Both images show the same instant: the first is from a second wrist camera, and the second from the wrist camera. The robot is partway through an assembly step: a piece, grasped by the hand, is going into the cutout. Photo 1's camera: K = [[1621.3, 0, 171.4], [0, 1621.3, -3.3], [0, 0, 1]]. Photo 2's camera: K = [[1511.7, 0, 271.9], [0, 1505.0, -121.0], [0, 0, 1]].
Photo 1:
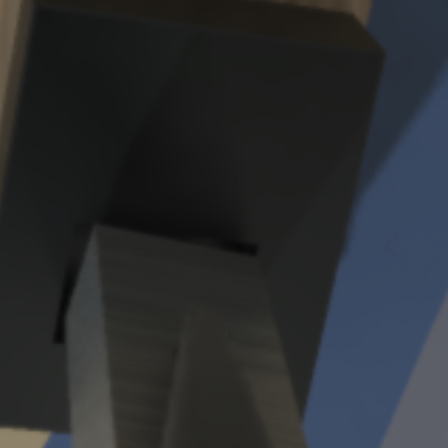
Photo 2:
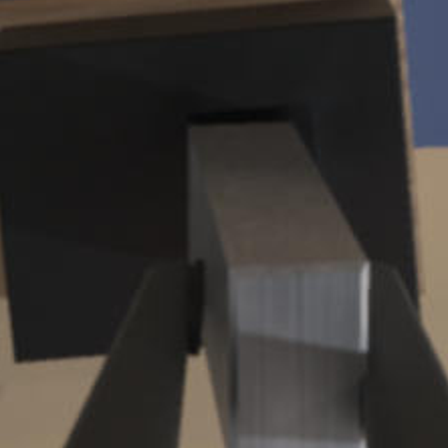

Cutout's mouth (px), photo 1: (155, 293)
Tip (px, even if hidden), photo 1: (161, 284)
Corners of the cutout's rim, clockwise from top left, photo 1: (74, 222), (259, 244), (233, 362), (52, 343)
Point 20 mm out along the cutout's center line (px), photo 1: (175, 368)
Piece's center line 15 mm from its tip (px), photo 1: (171, 352)
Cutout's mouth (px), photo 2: (256, 192)
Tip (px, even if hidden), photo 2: (239, 198)
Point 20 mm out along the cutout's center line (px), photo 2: (255, 240)
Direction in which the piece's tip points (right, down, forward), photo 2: [-0.13, -0.10, 0.99]
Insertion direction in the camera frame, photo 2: [0.00, -0.10, 1.00]
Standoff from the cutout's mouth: 0.20 cm
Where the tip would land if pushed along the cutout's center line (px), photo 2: (240, 193)
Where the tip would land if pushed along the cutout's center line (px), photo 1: (159, 278)

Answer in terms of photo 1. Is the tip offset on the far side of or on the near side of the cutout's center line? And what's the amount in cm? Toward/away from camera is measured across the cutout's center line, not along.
Near side, 0.21 cm

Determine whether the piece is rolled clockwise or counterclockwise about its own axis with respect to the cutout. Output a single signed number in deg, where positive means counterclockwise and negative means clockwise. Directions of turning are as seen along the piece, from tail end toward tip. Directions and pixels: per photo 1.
-5.0

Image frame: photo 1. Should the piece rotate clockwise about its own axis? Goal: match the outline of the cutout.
No

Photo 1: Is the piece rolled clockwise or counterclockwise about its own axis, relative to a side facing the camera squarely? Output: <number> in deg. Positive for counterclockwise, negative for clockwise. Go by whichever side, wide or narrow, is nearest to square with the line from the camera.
-23.6

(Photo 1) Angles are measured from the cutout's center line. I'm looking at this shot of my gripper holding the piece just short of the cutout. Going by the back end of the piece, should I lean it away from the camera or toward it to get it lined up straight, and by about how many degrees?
Toward the camera, 6.1°
